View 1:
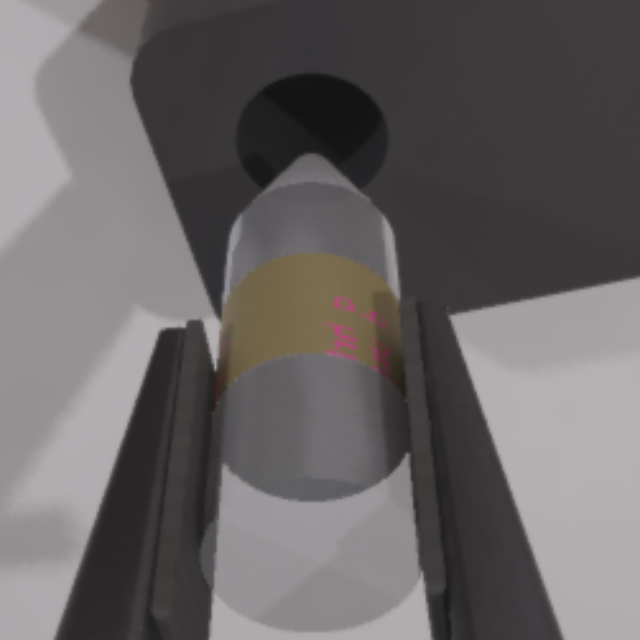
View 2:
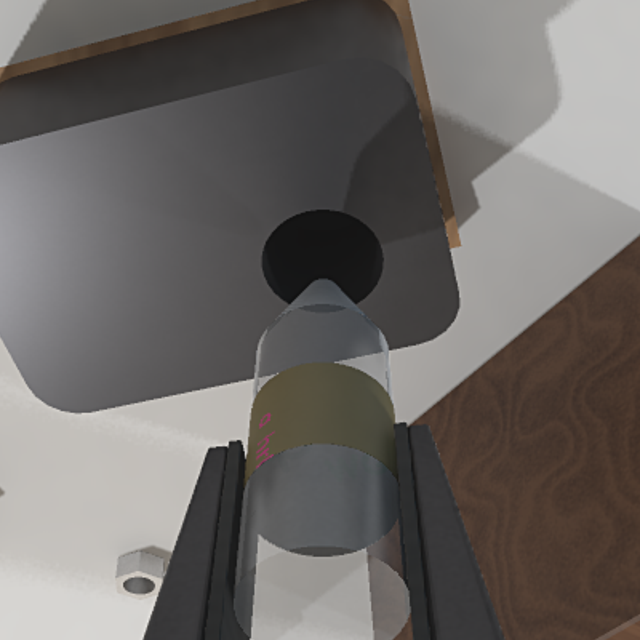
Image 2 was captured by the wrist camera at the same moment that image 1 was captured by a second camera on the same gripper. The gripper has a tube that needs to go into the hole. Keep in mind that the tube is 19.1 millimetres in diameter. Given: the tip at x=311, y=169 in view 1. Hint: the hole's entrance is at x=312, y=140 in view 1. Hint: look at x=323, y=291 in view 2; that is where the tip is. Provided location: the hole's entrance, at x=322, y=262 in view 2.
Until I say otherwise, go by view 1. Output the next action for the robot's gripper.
It's lined up and straight, so push it straight in.
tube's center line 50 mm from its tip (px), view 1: x=312, y=467
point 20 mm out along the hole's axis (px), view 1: x=311, y=230
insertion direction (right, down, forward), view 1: [0.00, -0.51, 0.86]
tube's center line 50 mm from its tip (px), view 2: x=322, y=532
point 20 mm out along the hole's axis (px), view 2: x=322, y=335
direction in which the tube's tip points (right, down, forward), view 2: [0.00, -0.55, 0.83]
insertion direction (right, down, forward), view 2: [0.00, -0.55, 0.83]
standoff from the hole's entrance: 8 mm
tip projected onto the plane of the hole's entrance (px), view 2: x=323, y=265
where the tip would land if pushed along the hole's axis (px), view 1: x=311, y=137

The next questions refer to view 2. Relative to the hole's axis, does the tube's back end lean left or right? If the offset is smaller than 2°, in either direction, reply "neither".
neither

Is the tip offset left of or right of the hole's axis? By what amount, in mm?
0 mm

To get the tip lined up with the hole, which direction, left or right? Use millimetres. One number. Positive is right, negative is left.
0
